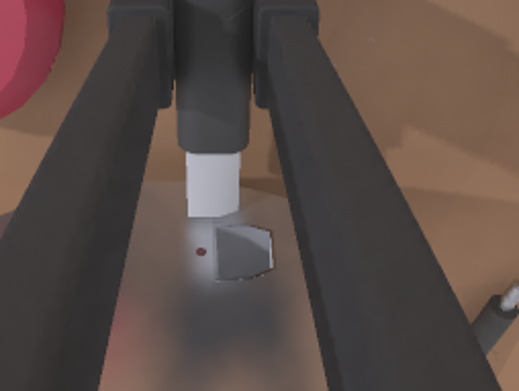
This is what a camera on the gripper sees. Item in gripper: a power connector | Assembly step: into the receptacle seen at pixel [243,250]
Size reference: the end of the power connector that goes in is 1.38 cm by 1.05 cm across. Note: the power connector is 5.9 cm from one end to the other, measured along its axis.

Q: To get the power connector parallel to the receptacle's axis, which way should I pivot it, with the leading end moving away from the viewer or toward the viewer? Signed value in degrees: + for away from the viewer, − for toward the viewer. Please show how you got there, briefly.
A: Leading end at (213, 196)
30 mm back along its center line: (213, 78)
If it were straight, that would be at (204, 77)
The difference has a component of 1.7 px toward the viewer
At about 2.63 px/mm, that's 1.7 / 2.63 = 0.6 mm
Its tail end leans asin(0.6 / 30) = 1° that way, so its leading end points away from the viewer
So: -1

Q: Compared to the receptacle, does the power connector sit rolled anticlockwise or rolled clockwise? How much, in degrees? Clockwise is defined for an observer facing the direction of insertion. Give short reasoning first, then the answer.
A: Across its leading end, its midline runs from (189, 196) to (237, 196)
Matched to the receptacle, that would run from (189, 196) to (237, 196)
So it's rolled about 0°
So: 0 deg

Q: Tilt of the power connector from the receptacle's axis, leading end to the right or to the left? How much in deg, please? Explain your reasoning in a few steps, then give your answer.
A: Leading end at (213, 196)
30 mm back along its center line: (213, 78)
If it were straight, that would be at (204, 77)
The difference has a component of 9.2 px to the right
At about 5.23 px/mm, that's 9.2 / 5.23 = 1.8 mm
Its tail end leans asin(1.8 / 30) = 3° that way, so its leading end points to the left
So: left, 3 deg

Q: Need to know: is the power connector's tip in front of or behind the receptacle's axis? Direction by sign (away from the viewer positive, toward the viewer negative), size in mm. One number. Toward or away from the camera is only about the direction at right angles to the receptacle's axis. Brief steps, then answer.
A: Leading end at (213, 196), receptacle at (243, 250)
Gap along the axis ≈ 0.5 mm
Pushed straight in, it lands at (213, 198)
Its miss has a component of 54.5 px away from the viewer
Scale that way ≈ 3.27 px/mm
Offset = 54.5 / 3.27 = 16.7 mm
So: 16.7
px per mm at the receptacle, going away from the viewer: 3.6
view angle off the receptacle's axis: 44 deg
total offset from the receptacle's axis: 17.5 mm
